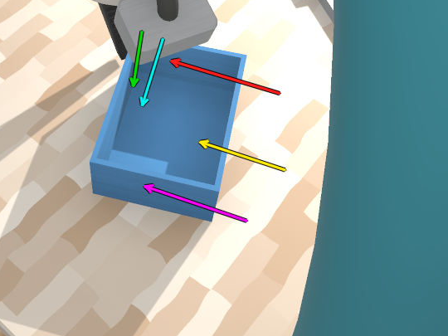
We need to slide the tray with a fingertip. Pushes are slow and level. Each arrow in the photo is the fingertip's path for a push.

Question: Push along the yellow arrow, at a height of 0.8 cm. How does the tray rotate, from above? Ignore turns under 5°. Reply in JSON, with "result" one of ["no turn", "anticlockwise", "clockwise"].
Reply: {"result": "no turn"}
